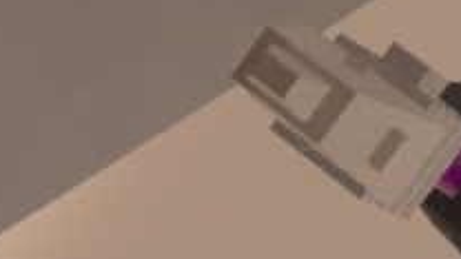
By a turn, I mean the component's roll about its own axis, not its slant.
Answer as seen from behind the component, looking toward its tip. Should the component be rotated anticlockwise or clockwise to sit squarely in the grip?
Anticlockwise
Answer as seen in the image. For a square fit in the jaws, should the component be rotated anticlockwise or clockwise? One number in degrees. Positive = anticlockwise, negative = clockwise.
-8
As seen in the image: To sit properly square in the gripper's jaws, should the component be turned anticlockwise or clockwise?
Clockwise
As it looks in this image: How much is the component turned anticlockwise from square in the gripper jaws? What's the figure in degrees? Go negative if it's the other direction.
8
